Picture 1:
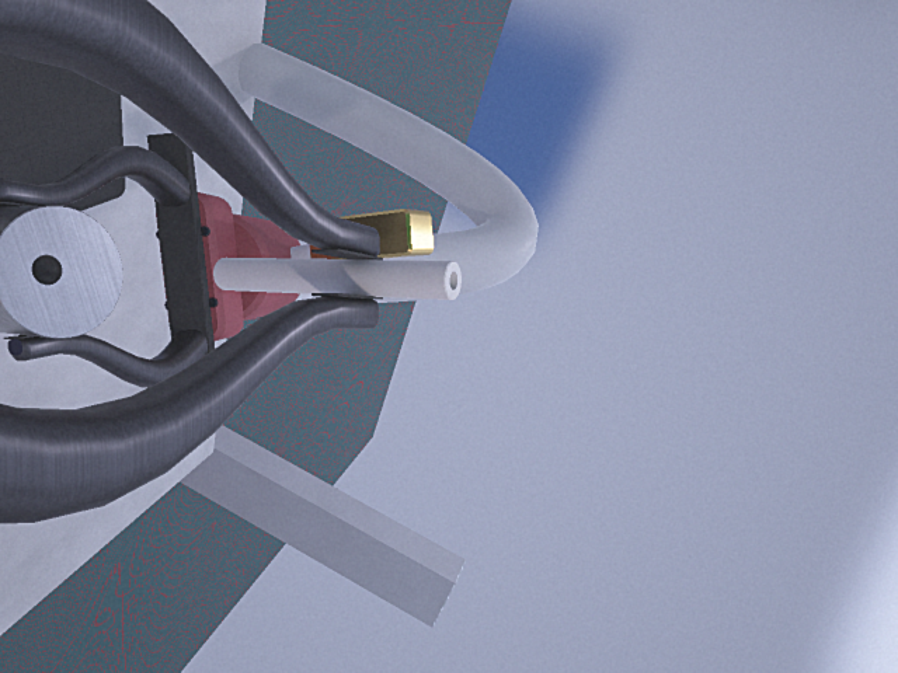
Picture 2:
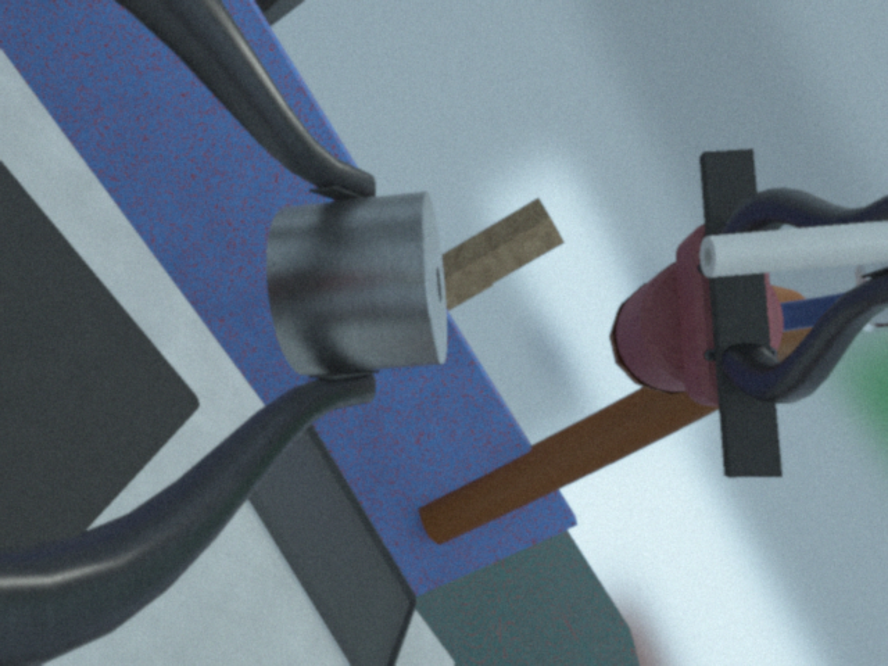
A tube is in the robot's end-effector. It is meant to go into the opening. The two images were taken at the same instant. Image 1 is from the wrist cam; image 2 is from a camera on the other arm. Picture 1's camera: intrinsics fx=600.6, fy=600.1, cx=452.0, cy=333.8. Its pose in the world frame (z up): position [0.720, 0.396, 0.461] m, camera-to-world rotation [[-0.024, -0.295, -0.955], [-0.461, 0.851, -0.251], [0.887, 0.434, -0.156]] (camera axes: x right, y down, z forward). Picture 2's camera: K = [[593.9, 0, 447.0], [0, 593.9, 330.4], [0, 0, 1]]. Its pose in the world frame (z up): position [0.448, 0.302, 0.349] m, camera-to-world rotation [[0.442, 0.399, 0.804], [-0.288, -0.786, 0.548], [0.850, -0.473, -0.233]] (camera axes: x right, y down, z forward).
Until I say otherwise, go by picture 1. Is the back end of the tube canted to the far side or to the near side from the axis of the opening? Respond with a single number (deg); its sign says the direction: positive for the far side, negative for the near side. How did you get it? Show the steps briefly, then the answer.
If it were straight, the tube would be seen about 46° from end-on
It's seen about 44° from end-on
Its back end leans 46 - 44 = 2° to the near side, so its tip points to the far side
So: -2
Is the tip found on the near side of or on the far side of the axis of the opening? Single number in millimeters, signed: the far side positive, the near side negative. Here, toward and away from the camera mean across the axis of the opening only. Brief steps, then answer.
Picture 1: tip at (226, 273), opening at (47, 270)
Picture 2: tip at (707, 256), opening at (439, 284)
Let g be the gap along the axis, d the offset away from picture 1's camera, and s the offset downward in picture 1
s ≈ -0.7 mm
In picture 1 it looks 40.2 mm out along the axis: 0.54 g + 0.84 d = 40.2
In picture 2 it looks 58.9 mm out along the axis: 1.0 g - 0.1 d + 0.01 s = 58.9
Solving: g = 59.8 mm, d = 9.4 mm
So: 9.4
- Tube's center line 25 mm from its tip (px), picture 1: (299, 276)
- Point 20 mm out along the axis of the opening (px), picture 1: (93, 271)
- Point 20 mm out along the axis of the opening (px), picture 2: (521, 277)
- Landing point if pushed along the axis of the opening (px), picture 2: (434, 282)
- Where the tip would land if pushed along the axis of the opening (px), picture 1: (76, 268)
